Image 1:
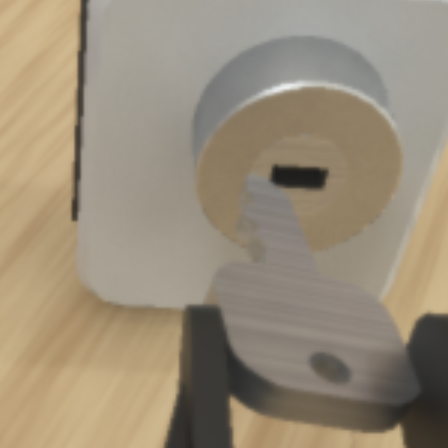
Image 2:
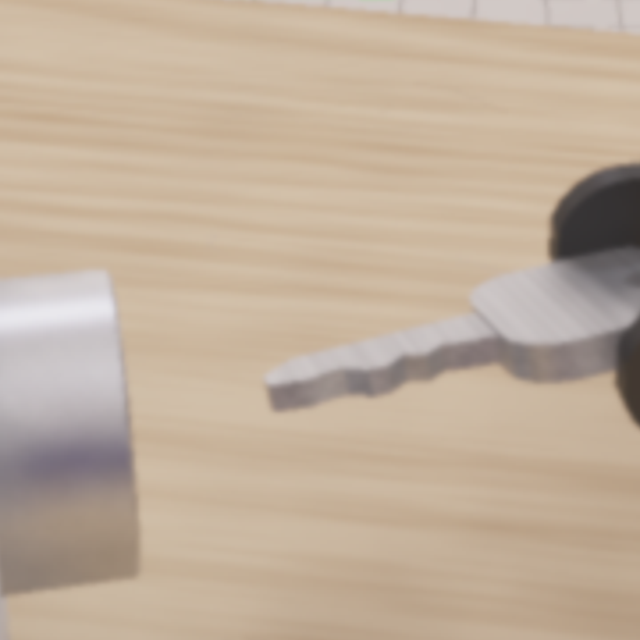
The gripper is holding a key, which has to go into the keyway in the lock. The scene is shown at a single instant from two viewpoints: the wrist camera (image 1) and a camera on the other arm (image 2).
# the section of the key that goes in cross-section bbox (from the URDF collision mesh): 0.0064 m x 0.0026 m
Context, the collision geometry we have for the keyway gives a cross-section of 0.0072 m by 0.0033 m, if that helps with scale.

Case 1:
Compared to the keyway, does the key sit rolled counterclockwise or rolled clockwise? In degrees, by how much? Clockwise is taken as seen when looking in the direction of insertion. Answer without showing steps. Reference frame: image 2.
Clockwise, 12°
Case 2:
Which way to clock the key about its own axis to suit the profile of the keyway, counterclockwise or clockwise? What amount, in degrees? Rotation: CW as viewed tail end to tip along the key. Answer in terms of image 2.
Counterclockwise, 12°
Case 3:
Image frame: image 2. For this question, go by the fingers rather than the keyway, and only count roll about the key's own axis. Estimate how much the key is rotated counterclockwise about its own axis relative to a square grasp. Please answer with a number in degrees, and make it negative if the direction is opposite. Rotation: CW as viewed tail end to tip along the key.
-14
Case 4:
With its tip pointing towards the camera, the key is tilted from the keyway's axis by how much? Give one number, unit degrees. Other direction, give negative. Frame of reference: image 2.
+1
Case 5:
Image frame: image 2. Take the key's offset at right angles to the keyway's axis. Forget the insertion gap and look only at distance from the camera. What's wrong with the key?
Too close to the camera.
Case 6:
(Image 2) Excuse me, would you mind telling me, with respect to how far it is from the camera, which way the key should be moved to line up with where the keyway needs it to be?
Farther from the camera
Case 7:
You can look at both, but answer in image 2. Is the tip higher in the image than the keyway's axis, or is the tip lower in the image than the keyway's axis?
Higher
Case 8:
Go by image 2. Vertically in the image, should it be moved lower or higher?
Lower
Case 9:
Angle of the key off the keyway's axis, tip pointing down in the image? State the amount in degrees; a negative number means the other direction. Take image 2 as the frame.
+8
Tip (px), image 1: x=252, y=184
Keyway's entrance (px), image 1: x=298, y=177
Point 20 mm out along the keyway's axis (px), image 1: x=317, y=282
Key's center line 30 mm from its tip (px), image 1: x=312, y=355
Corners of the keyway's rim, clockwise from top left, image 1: x=272, y=164, x=329, y=168, x=323, y=190, x=268, y=186
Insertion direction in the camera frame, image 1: [0.02, -0.74, 0.67]
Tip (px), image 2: x=268, y=395
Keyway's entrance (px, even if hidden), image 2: x=123, y=422
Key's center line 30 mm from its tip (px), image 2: x=608, y=307
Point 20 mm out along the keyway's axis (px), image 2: x=356, y=395
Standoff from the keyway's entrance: 11 mm
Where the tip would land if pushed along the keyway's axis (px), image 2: x=128, y=411
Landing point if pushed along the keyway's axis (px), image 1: x=245, y=129
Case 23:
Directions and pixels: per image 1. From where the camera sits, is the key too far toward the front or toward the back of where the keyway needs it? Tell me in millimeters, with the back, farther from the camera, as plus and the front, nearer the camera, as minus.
-8 mm
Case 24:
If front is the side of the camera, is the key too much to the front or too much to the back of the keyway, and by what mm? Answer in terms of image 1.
Too much to the front, 8 mm.
